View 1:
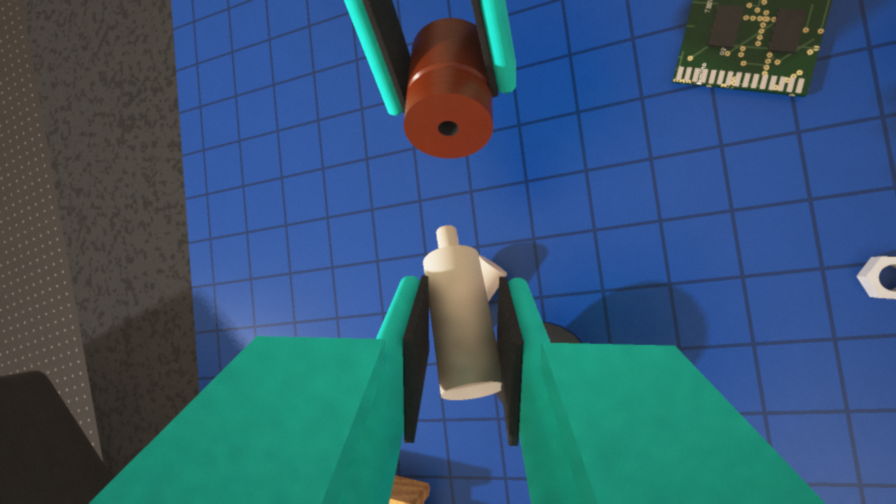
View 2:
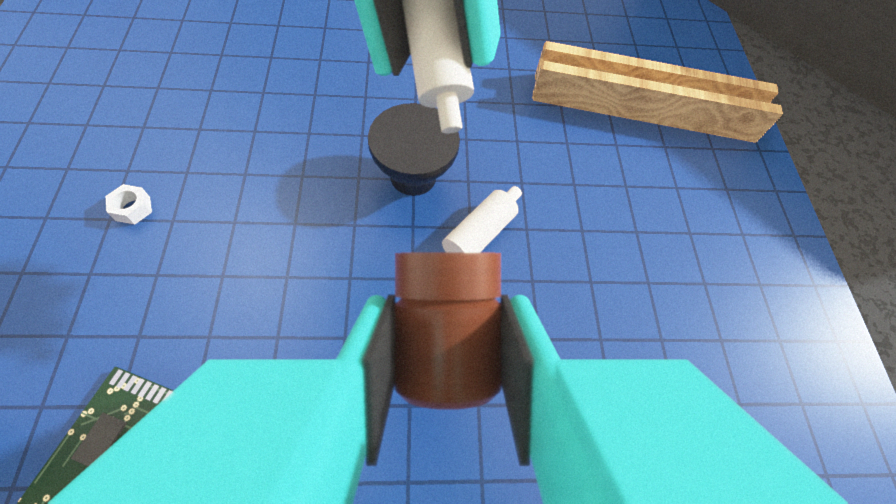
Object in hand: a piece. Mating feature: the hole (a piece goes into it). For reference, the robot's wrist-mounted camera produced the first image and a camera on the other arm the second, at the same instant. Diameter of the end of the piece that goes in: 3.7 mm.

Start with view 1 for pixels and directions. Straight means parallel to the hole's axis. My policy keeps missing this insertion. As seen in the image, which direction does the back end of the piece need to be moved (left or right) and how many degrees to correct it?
Left, 9.9 degrees
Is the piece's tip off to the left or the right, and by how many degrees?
The left, 9.9°
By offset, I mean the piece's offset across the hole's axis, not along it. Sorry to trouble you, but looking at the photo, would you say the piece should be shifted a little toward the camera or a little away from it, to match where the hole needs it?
toward
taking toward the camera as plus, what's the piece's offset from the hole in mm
-3.7 mm
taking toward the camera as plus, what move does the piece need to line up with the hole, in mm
+3.7 mm
